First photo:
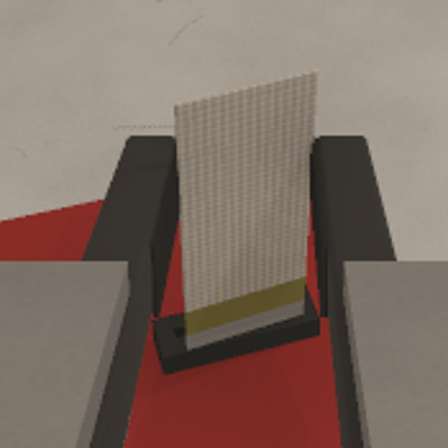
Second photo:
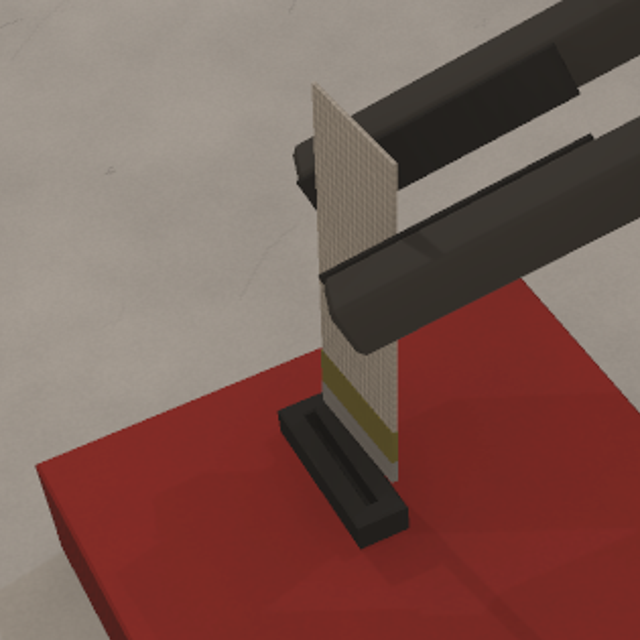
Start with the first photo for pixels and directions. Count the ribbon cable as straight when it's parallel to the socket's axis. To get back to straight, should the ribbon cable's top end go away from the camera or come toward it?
Away
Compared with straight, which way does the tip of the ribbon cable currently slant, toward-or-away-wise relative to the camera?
Away from the camera
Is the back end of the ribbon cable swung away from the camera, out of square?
No
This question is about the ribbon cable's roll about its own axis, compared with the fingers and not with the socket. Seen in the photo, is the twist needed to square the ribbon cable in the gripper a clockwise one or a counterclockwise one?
It's a clockwise twist.
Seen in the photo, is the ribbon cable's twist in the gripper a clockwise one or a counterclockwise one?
It's a counterclockwise twist.
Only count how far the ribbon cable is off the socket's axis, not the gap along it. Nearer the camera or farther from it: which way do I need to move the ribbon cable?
Farther from it.
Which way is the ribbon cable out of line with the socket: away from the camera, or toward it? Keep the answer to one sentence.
It is out of line toward the camera.
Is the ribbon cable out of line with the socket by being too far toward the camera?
Yes
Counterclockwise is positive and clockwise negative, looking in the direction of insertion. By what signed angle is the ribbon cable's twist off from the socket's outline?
+4°
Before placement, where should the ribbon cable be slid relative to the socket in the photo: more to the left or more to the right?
It should be slid more to the left.
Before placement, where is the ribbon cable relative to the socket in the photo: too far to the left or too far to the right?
It's too far to the right.
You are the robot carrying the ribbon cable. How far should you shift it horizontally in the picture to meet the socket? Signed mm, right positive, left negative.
-1.6 mm
